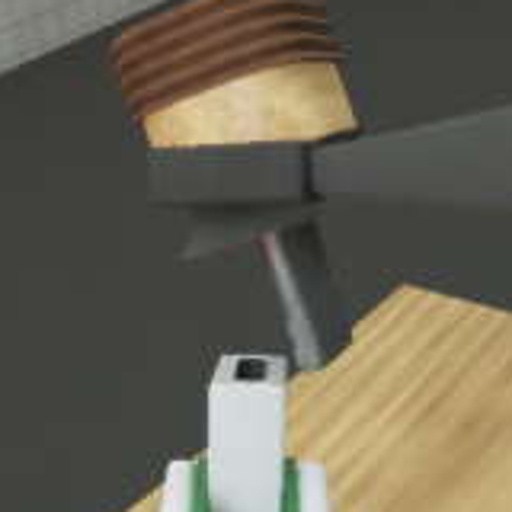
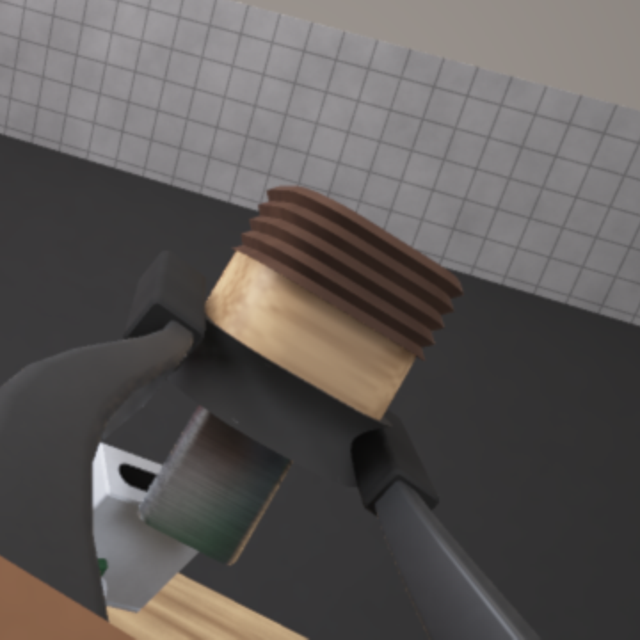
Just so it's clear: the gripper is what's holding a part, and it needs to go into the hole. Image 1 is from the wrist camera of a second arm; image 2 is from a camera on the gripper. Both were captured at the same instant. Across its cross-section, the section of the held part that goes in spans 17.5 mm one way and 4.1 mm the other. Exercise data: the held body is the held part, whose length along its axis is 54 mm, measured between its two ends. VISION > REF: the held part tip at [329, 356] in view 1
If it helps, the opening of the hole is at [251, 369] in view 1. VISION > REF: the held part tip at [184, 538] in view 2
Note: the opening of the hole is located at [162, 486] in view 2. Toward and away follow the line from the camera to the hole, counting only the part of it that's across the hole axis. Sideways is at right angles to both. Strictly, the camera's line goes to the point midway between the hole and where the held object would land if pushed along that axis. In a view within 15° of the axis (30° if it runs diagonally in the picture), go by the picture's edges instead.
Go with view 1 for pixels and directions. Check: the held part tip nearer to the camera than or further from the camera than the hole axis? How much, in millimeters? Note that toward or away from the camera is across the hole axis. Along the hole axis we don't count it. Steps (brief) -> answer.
View 1: leading end at [329, 356], hole at [251, 369]
View 2: leading end at [184, 538], hole at [162, 486]
Let g be the gap along the axis, d the offset away from view 1's camera, and s the offset to the right in view 1
s ≈ 11.7 mm
In view 1 it looks 2.1 mm out along the axis: 0.98 g + 0.2 d - 0.01 s = 2.1
In view 2 it looks 7.8 mm across the axis (right is positive): 0.73 d + 0.68 s = 7.8
Solving: g = 2.3 mm, d = -0.2 mm
So: nearer, 0.2 mm
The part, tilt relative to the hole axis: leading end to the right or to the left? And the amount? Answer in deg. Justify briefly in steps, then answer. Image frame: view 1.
Leading end at [329, 356]
50 mm back along its center line: [224, 41]
If it were straight, that would be at [336, 23]
The difference has a component of 112.5 px to the left
At about 6.67 px/mm, that's 112.5 / 6.67 = 16.9 mm
Its rear end leans asin(16.9 / 50) = 20° that way, so its leading end points to the right
So: right, 20°
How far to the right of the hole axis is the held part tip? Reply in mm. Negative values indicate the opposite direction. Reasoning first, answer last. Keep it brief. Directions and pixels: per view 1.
Leading end at [329, 356], hole at [251, 369]
Gap along the axis ≈ 2.3 mm
Pushed straight in, it lands at [328, 371]
Its miss has a component of 77.4 px to the right
Scale that way ≈ 6.63 px/mm
Offset = 77.4 / 6.63 = 11.7 mm
So: +11.7
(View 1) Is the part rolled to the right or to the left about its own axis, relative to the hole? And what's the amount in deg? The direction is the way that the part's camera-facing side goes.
left, 21°
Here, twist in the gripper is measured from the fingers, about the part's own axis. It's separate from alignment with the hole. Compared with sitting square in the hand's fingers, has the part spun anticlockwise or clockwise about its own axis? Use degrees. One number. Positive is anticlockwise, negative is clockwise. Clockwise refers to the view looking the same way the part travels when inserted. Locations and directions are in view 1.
-1
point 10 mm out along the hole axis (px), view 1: [253, 304]
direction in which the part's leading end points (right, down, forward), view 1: [0.32, 0.95, -0.02]
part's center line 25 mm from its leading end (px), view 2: [268, 395]
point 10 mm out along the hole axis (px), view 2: [199, 447]
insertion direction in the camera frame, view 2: [-0.63, 0.74, 0.25]
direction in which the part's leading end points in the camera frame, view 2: [-0.51, 0.86, -0.05]
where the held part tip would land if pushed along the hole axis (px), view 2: [175, 548]
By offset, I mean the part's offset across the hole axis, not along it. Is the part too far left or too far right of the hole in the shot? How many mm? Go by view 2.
Right, 8.1 mm
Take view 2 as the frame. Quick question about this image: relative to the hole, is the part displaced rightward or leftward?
It's displaced rightward.
